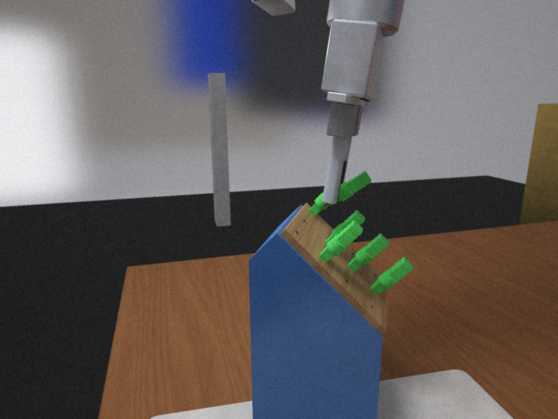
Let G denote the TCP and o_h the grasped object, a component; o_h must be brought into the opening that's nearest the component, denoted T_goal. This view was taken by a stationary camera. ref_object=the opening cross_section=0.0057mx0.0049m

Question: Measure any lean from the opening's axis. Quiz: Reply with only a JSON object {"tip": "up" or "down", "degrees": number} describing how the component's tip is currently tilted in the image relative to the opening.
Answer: {"tip": "up", "degrees": 11}
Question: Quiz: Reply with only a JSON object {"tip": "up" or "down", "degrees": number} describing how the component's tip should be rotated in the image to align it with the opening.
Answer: {"tip": "down", "degrees": 11}
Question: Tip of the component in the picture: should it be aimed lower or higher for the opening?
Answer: lower
